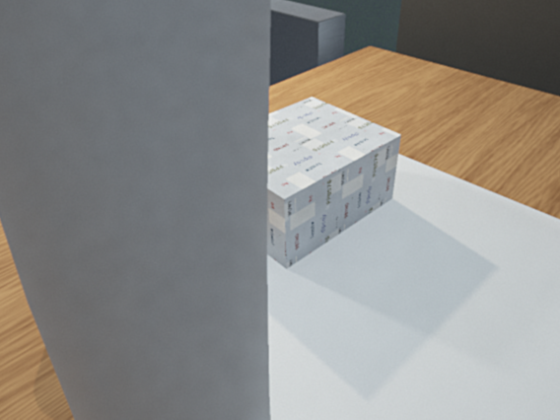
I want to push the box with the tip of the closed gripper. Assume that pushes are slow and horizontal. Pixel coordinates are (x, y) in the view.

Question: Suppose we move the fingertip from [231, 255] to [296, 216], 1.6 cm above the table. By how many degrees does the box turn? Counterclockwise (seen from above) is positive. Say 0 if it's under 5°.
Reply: 9

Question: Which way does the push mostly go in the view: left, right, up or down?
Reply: right
